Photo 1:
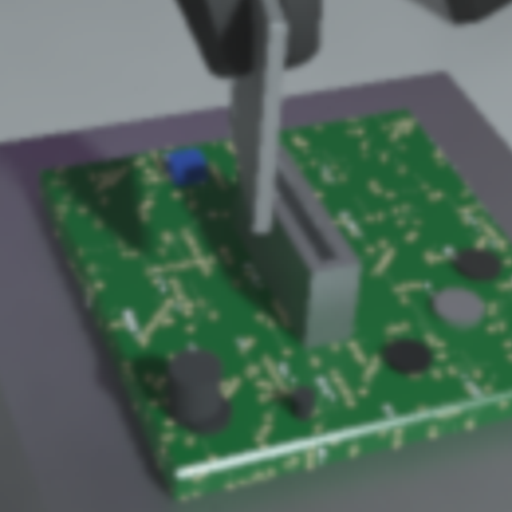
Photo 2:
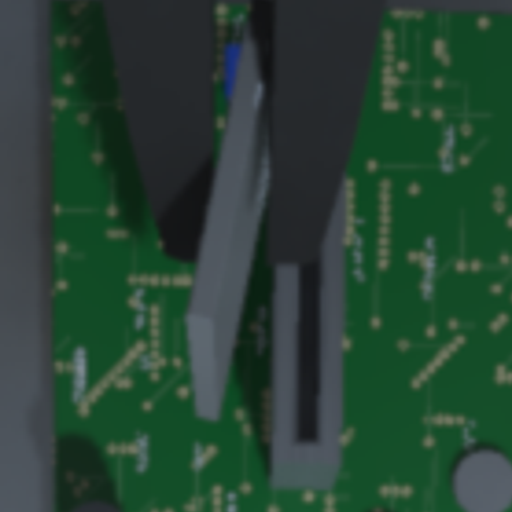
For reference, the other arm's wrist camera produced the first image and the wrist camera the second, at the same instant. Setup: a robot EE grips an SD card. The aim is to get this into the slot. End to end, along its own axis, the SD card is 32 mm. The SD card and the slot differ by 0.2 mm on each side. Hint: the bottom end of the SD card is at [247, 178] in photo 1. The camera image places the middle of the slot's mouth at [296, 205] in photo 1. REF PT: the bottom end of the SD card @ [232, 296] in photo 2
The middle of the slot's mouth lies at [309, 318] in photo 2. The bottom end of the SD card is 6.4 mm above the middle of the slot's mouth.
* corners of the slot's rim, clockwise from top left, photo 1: [258, 158], [273, 156], [338, 256], [322, 259]
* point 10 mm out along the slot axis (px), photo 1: [302, 148]
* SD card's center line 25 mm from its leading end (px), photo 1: [259, 23]
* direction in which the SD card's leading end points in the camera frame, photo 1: [-0.07, 0.80, 0.59]
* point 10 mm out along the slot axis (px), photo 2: [314, 285]
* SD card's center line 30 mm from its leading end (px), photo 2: [232, 170]
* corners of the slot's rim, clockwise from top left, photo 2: [299, 192], [323, 193], [319, 440], [295, 439]
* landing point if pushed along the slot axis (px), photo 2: [233, 316]
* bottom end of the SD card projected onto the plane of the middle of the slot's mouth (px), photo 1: [245, 215]
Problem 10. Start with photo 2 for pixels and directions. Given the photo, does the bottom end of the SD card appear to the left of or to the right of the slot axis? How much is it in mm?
left, 7.8 mm
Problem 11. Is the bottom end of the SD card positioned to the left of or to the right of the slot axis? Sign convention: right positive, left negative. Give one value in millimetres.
-7.8
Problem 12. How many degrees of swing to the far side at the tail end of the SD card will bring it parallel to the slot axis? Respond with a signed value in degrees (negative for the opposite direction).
0
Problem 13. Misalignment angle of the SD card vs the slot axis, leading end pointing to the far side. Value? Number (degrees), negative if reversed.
0
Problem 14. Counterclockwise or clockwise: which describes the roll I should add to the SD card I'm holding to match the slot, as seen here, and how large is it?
Counterclockwise, 12°.
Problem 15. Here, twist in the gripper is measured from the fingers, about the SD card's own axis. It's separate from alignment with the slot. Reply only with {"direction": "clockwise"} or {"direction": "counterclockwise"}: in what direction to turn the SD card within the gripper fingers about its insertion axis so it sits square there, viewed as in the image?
{"direction": "counterclockwise"}
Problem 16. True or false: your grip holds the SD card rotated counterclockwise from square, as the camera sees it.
False
